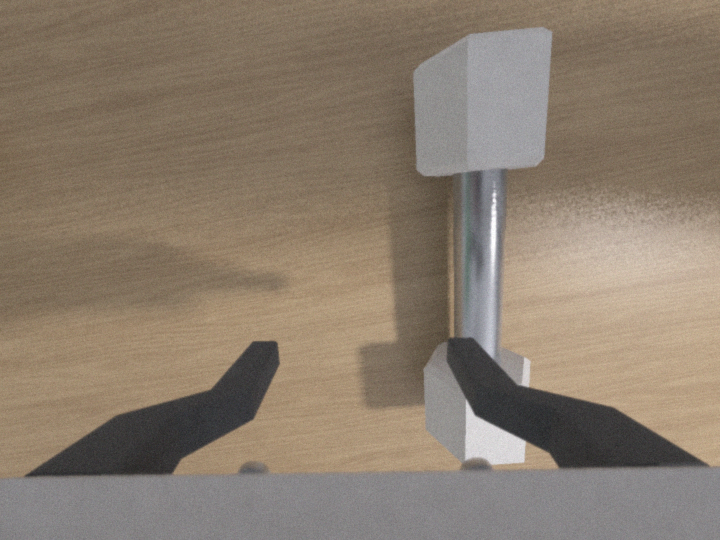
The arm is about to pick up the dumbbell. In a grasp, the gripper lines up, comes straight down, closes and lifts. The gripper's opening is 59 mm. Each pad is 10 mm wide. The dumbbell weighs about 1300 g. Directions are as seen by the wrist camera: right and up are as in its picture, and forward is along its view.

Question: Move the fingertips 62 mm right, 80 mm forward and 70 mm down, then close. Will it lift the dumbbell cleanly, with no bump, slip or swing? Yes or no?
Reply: No

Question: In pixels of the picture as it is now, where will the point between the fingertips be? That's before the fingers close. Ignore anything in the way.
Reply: (462, 430)

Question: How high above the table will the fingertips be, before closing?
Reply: 19 mm
